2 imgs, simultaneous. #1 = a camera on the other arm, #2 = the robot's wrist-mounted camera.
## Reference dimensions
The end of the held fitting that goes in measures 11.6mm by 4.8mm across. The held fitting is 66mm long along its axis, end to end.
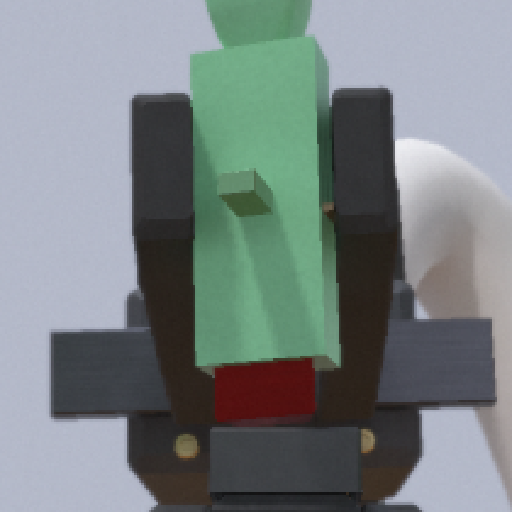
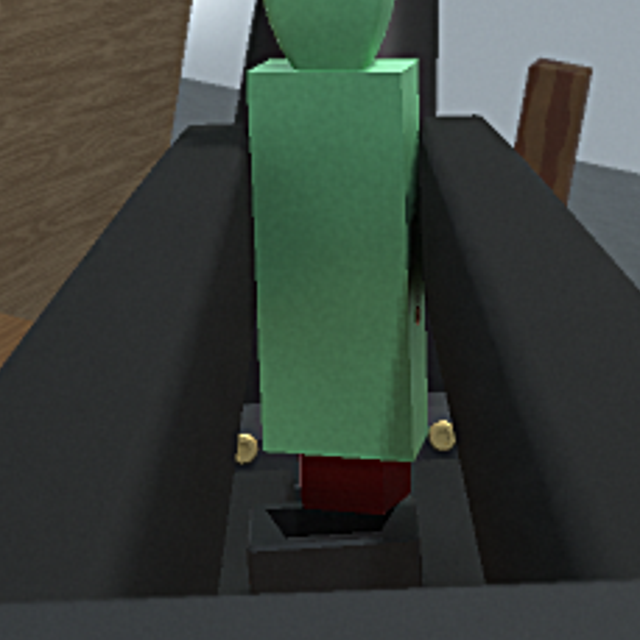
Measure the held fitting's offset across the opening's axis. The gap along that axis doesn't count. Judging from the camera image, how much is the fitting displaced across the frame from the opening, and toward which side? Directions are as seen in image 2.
1.7 mm toward the right
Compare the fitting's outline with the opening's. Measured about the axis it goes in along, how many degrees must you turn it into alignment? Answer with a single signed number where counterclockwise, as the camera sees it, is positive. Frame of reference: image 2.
+15 degrees
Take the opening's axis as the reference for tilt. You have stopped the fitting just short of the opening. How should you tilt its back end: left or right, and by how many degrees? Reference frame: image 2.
Left, 2°
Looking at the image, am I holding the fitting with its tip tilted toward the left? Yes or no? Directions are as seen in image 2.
Yes
